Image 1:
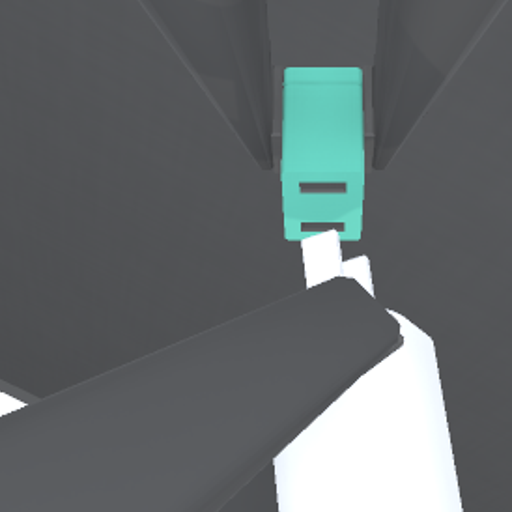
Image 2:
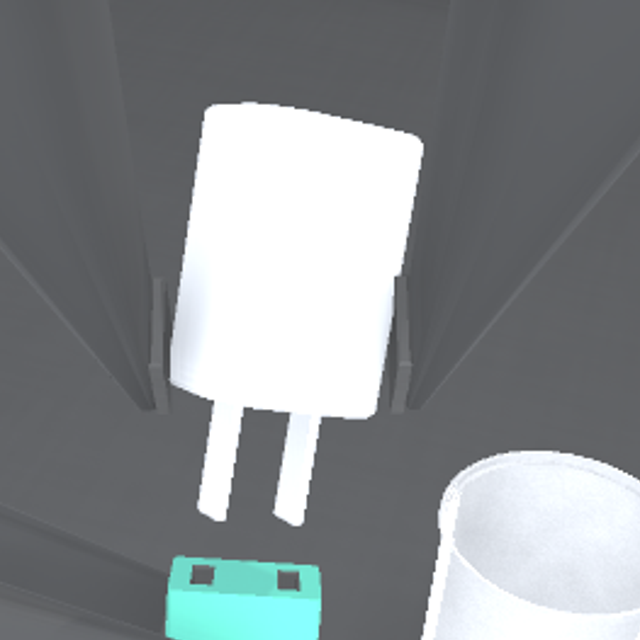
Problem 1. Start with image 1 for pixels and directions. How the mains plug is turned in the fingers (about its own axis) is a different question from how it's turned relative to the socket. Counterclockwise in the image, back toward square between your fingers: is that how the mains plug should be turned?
No
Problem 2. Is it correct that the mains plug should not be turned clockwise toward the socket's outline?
No
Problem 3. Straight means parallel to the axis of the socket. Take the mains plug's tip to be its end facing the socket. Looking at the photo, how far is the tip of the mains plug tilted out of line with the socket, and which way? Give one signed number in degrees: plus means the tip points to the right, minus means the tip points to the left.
-7°
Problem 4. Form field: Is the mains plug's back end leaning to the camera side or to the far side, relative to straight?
The back end leans 5° to the far side.
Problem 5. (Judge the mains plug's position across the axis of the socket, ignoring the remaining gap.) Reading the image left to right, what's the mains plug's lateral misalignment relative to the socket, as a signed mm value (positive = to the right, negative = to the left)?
+2.2 mm
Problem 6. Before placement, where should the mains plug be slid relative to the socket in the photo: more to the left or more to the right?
It should be slid more to the left.
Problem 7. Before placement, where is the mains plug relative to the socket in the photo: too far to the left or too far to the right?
It's too far to the right.
